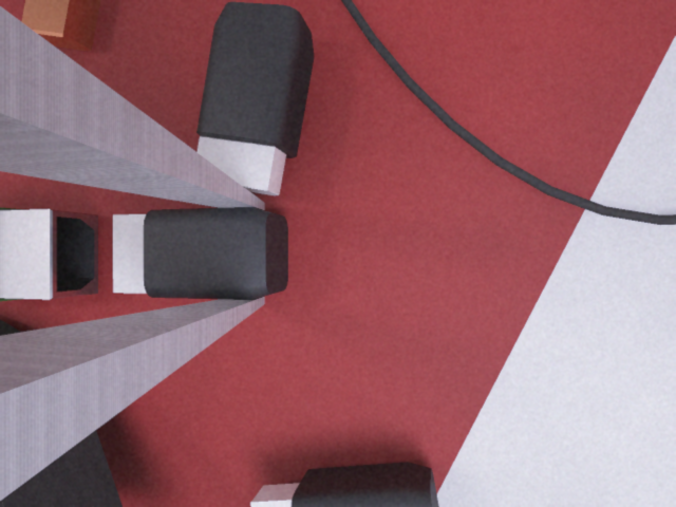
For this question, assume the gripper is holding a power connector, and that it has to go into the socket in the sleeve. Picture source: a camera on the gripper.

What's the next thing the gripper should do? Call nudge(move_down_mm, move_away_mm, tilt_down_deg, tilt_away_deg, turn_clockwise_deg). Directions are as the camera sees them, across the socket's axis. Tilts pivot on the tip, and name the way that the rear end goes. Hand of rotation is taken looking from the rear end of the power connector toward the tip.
nudge(0.1, 0.0, 0, 0, 0)
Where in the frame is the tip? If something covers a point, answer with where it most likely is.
(129, 253)
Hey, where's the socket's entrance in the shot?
(76, 254)
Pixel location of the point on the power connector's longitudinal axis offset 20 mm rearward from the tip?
(189, 253)
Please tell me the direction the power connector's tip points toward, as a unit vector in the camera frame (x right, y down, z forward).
[-0.97, 0.00, 0.22]
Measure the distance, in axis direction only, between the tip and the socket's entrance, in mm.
19.0
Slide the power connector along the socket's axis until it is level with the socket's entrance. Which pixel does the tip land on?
(76, 253)
